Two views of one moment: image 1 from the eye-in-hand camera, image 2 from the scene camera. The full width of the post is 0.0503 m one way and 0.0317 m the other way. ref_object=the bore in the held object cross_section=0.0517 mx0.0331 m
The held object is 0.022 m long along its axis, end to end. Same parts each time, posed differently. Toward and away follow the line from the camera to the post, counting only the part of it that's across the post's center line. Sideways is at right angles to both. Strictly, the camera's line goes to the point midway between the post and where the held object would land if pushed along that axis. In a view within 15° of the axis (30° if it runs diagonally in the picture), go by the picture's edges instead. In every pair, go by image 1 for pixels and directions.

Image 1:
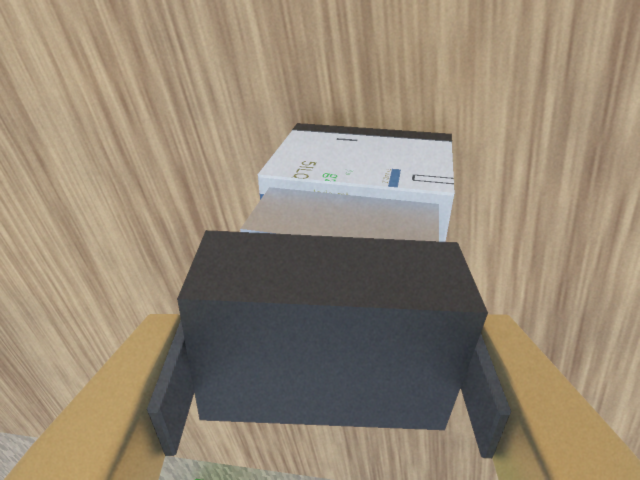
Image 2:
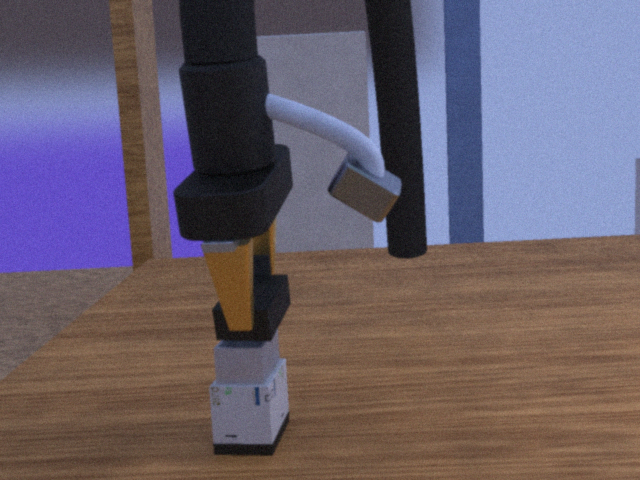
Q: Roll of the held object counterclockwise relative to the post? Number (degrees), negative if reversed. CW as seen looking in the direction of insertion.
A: -3

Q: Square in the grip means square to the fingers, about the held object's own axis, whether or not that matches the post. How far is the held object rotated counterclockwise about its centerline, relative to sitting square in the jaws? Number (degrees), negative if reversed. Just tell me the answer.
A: -3

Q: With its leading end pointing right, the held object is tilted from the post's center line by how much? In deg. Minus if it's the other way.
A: -12
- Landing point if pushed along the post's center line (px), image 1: [336, 270]

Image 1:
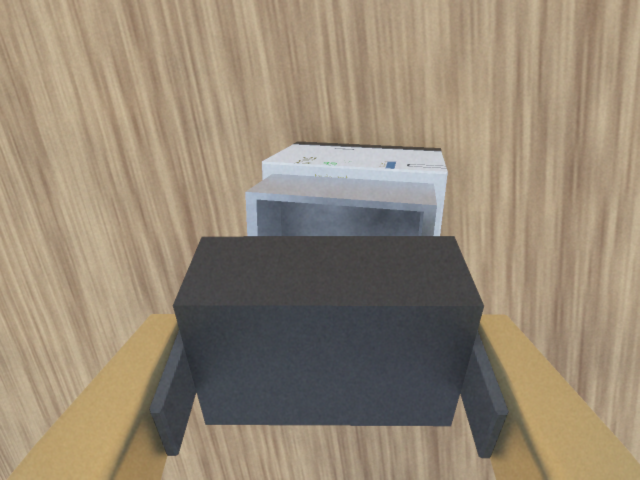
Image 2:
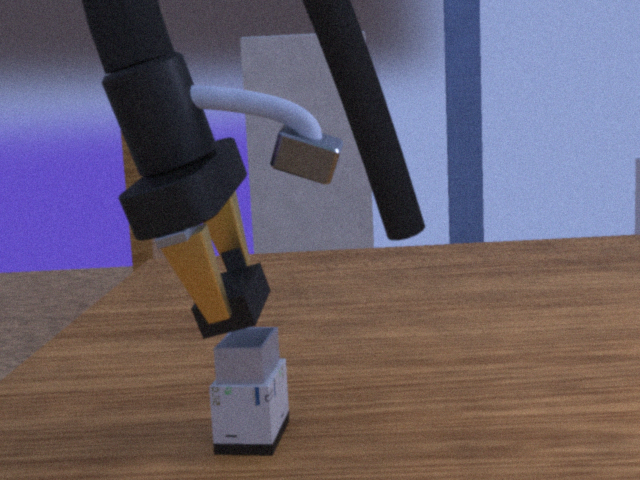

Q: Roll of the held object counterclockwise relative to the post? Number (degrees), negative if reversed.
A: 0

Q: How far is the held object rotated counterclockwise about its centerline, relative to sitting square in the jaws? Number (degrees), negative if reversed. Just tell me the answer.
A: 0

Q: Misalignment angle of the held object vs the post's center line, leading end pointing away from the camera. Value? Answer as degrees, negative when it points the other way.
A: -10

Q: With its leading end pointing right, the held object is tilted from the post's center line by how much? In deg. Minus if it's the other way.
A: -15
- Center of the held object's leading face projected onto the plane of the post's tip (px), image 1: [338, 270]
